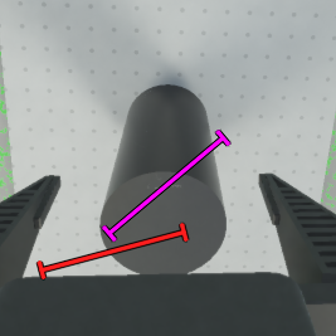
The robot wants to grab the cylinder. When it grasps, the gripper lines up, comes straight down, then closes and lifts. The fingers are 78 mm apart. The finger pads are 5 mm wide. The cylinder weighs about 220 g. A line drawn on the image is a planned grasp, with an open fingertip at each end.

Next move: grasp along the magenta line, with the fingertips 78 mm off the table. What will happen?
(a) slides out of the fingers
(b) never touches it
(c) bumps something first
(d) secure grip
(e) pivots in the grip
d
